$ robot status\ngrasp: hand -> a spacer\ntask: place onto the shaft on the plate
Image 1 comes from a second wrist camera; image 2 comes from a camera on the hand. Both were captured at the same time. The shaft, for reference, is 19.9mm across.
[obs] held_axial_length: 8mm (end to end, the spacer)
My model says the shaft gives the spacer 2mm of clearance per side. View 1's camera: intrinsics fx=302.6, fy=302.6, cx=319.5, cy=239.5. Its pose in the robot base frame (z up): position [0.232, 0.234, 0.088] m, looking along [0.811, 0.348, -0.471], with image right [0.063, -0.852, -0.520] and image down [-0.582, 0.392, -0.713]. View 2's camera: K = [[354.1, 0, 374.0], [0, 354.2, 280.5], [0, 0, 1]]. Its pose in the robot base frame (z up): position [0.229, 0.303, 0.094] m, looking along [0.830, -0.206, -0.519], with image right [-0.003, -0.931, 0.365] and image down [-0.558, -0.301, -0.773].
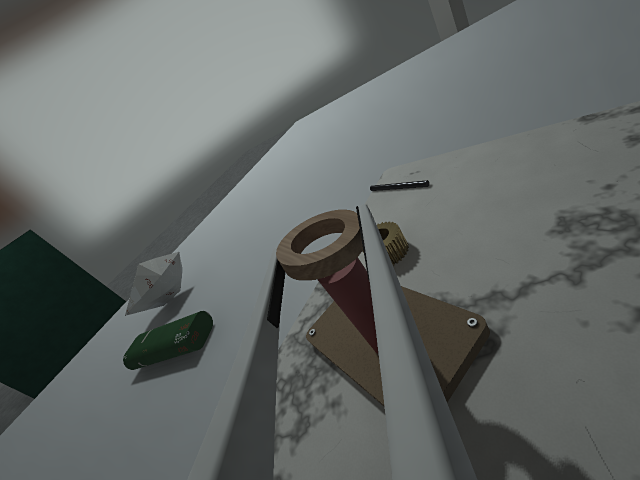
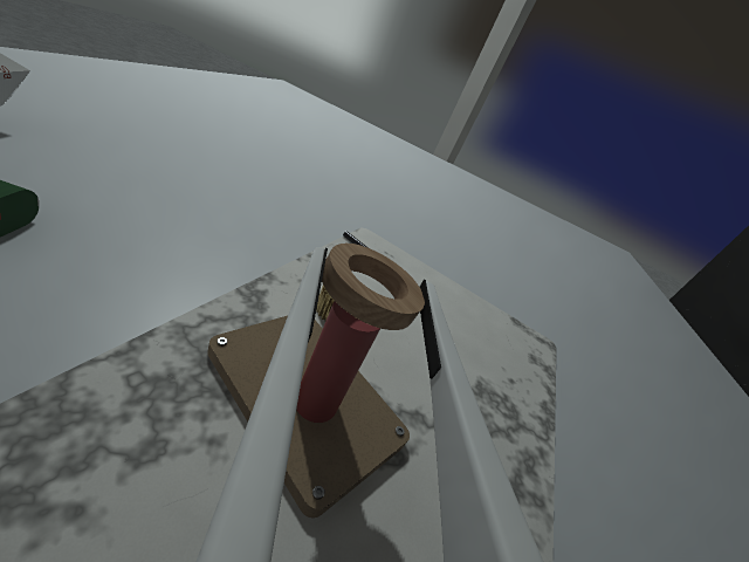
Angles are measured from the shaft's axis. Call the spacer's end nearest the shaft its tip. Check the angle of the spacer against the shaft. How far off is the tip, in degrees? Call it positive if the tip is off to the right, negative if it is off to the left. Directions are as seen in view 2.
-7°
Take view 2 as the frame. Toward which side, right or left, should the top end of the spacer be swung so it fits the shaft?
left
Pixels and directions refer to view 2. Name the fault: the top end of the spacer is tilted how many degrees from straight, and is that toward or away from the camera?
5 degrees away from the camera
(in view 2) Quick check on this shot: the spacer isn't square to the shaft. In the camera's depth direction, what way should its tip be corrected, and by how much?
Away from the camera, 5°
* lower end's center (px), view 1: (324, 250)
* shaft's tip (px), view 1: (335, 265)
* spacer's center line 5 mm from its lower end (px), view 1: (320, 240)
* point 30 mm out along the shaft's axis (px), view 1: (297, 213)
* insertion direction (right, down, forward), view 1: [0.52, 0.71, 0.47]
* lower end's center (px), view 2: (368, 292)
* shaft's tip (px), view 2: (358, 312)
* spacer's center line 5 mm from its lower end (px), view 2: (375, 281)
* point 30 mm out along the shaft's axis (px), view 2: (390, 244)
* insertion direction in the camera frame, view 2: [-0.36, 0.77, 0.52]
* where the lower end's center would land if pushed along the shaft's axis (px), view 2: (359, 311)
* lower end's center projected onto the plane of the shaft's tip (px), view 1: (335, 265)
